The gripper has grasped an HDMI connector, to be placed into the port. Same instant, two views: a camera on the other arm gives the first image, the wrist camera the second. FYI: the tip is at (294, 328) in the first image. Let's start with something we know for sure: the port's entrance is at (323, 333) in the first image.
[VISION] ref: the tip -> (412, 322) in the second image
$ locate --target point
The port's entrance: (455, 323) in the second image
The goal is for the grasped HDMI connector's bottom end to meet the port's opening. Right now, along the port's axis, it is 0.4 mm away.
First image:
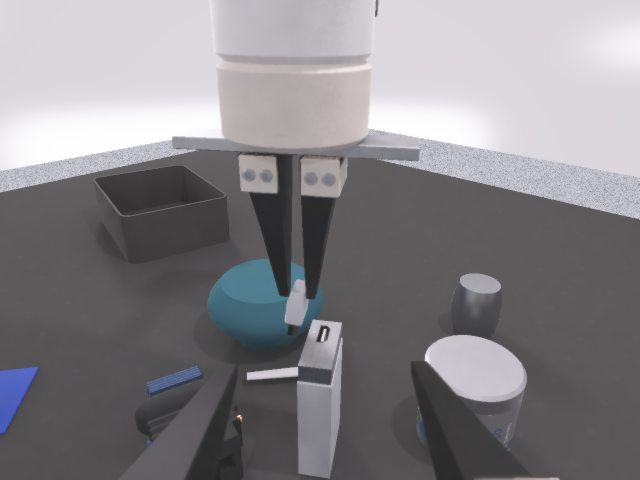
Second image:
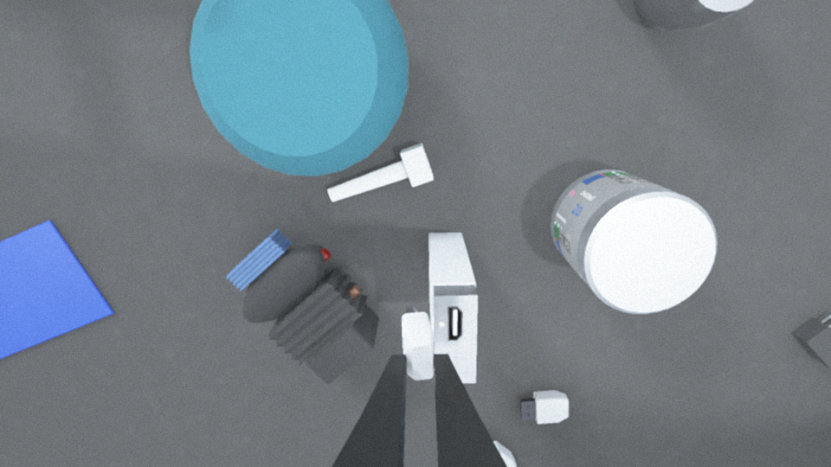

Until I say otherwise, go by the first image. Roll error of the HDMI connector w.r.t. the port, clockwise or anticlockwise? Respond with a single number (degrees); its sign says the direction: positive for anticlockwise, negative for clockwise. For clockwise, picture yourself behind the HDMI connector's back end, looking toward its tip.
0
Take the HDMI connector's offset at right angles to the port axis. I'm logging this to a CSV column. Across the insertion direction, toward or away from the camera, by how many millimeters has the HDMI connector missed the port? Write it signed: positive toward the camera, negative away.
-4.7
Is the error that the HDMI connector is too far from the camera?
Yes
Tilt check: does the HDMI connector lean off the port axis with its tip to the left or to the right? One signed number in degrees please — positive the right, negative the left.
-8
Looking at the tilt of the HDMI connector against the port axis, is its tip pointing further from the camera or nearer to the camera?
further
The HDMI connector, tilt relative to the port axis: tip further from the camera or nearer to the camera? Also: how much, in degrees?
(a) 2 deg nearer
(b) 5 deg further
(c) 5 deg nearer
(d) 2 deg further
d
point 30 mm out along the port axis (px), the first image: (324, 287)
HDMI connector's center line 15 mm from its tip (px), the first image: (297, 306)
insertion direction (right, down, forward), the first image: [-0.01, 0.90, 0.43]
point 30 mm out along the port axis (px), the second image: (461, 368)
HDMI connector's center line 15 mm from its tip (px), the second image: (417, 342)
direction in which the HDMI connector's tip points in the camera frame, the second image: [-0.13, -0.30, 0.94]
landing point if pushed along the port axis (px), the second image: (412, 321)
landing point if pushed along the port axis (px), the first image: (294, 329)
